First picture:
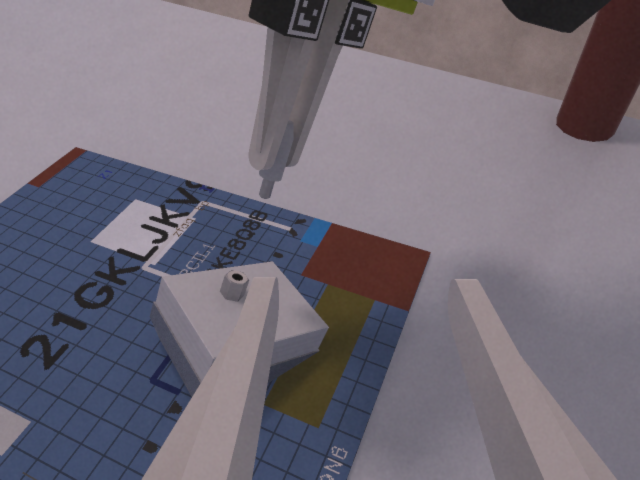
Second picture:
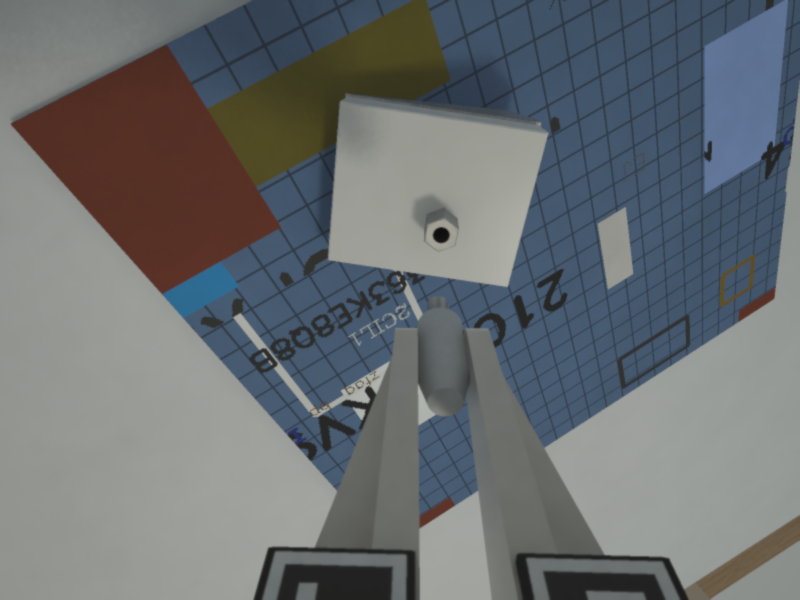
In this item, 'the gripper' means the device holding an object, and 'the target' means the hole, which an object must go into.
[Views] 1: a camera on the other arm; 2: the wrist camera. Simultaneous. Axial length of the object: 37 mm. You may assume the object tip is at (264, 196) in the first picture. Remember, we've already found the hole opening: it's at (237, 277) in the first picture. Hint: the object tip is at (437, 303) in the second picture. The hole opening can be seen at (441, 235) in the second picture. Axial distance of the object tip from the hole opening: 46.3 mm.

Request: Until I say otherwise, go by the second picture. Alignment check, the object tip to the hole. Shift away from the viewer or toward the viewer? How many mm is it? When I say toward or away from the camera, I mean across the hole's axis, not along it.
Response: toward, 2 mm
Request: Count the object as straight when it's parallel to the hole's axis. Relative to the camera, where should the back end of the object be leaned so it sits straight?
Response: Toward the camera
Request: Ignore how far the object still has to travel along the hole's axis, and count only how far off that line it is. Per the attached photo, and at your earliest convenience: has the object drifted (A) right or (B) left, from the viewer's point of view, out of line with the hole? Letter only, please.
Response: B
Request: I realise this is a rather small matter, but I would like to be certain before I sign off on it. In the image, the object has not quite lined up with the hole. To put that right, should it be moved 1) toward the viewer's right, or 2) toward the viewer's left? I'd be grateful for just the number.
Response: 1
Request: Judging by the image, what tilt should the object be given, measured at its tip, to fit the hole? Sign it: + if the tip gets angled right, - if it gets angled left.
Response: 2°
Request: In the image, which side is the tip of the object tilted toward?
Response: Left
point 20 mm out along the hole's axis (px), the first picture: (248, 245)
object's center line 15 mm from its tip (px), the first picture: (272, 167)
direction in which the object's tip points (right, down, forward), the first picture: [-0.30, 0.82, 0.49]
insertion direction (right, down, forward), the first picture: [-0.34, 0.81, 0.48]
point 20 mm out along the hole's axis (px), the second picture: (442, 257)
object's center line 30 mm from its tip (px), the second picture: (443, 377)
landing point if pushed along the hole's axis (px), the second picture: (436, 240)
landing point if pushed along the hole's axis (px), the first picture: (237, 274)
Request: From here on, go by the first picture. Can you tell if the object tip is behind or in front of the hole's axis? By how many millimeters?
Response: behind, 2 mm
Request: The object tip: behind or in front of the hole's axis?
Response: behind
